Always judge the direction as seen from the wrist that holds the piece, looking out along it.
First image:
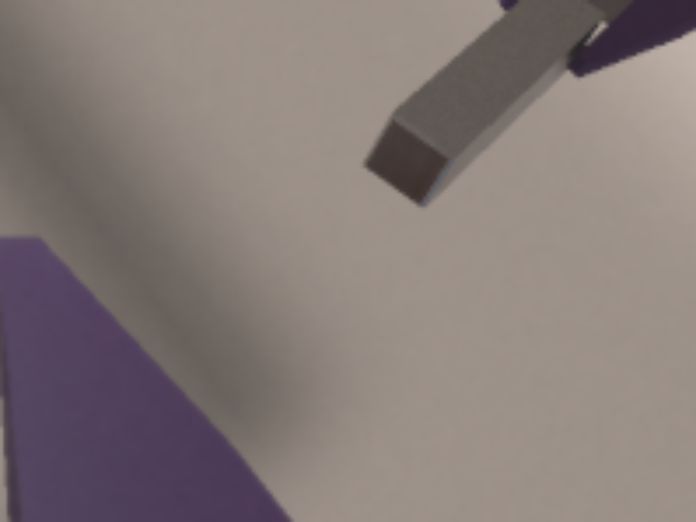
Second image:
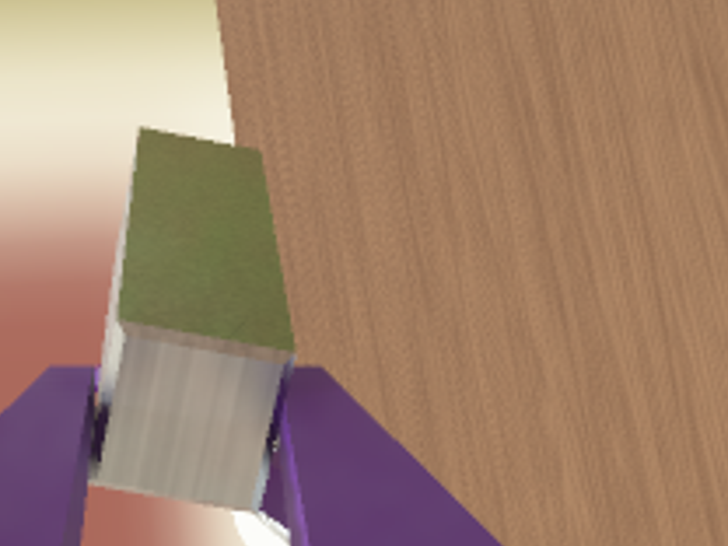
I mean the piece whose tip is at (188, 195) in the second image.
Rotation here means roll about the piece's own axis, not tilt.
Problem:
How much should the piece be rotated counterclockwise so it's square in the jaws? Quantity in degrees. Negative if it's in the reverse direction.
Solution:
11.0
